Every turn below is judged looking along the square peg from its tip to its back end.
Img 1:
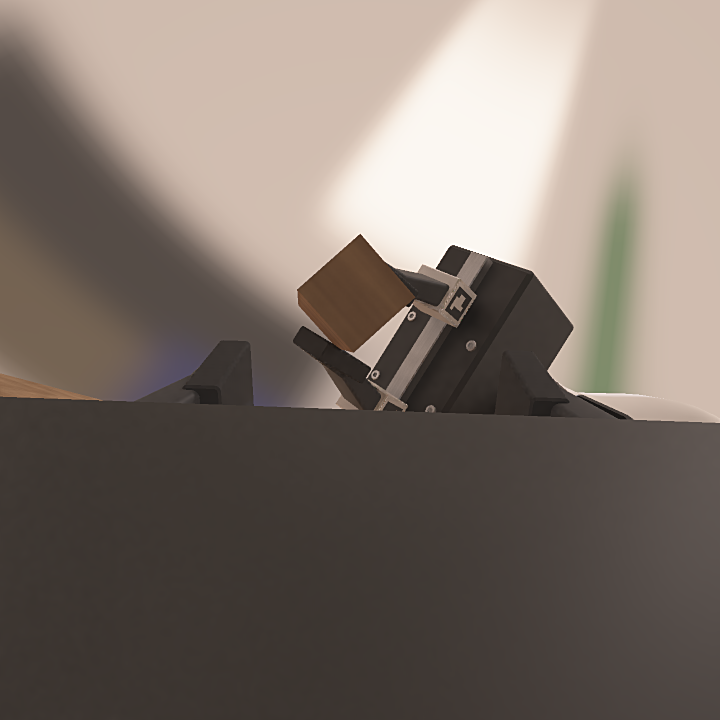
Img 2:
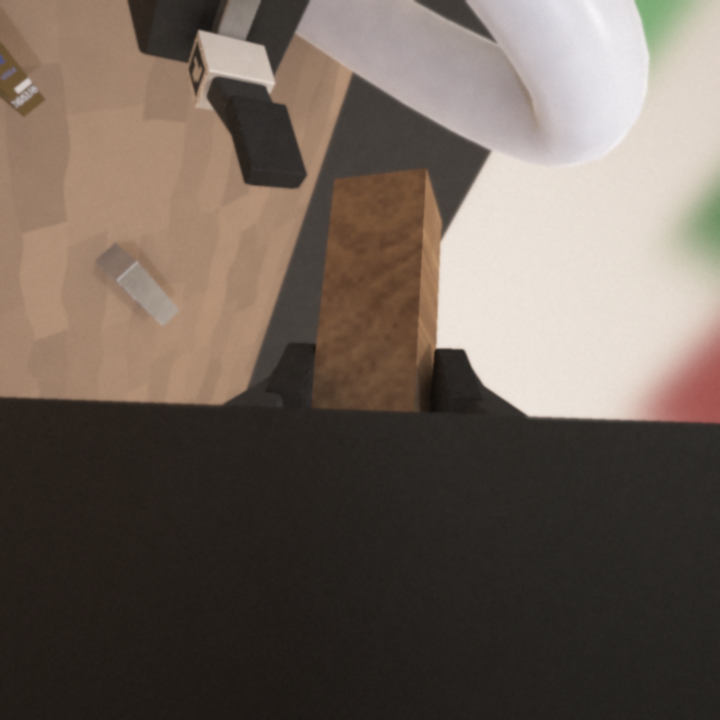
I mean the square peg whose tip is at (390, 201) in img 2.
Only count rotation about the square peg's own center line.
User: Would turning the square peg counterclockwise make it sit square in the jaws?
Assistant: Yes
